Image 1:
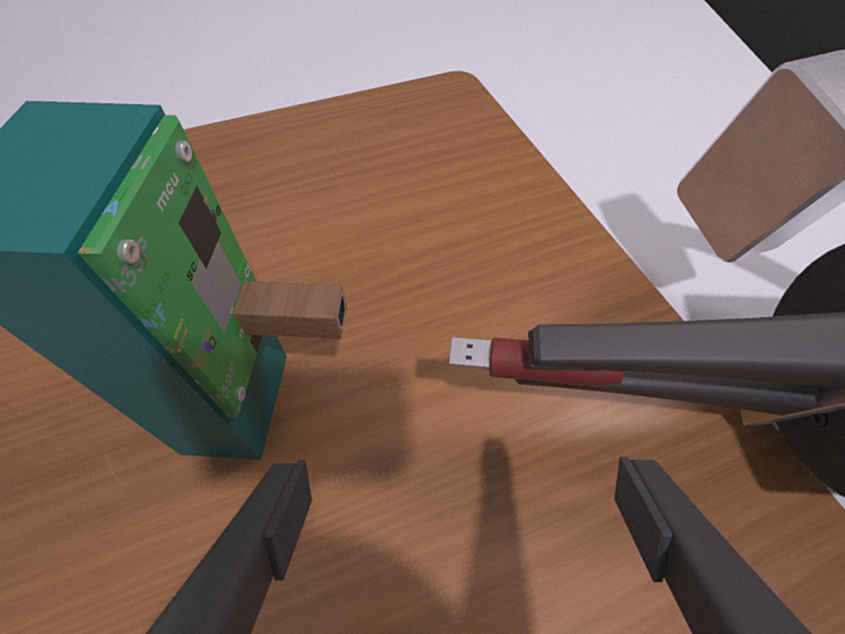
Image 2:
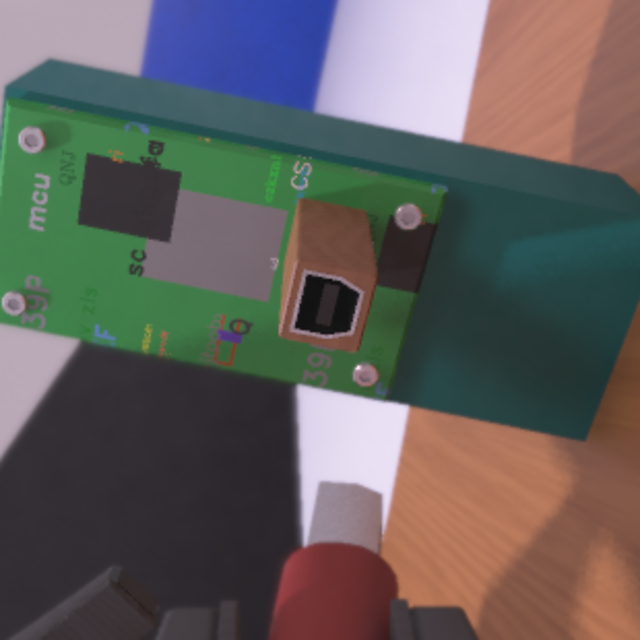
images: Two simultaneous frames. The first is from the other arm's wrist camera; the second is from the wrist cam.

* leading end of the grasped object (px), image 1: [451, 353]
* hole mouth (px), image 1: [341, 312]
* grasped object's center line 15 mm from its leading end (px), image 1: [501, 358]
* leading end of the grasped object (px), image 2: [351, 509]
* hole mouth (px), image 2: [327, 307]
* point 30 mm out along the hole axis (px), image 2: [331, 407]
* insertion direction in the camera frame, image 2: [0.07, -0.38, 0.92]
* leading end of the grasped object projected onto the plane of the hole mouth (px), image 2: [343, 375]
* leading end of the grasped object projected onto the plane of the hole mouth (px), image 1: [338, 348]

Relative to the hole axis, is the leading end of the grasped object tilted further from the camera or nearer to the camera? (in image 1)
further

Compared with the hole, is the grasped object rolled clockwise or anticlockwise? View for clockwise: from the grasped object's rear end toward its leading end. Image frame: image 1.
anticlockwise

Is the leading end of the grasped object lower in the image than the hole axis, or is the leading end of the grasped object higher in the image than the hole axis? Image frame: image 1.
lower

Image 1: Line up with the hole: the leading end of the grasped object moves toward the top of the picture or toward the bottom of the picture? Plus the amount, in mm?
11.1 mm up

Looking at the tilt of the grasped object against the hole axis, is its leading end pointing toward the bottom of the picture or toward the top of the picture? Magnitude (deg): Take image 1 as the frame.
2° up

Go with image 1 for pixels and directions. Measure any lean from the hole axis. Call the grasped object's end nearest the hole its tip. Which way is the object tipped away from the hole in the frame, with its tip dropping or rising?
rising

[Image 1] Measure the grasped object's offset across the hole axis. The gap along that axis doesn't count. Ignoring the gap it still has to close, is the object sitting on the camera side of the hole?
Yes

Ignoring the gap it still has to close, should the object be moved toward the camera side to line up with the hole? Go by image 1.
No

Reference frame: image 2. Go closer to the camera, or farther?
Closer.

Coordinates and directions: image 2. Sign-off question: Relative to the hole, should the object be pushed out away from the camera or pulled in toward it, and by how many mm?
In toward the camera, 11.1 mm
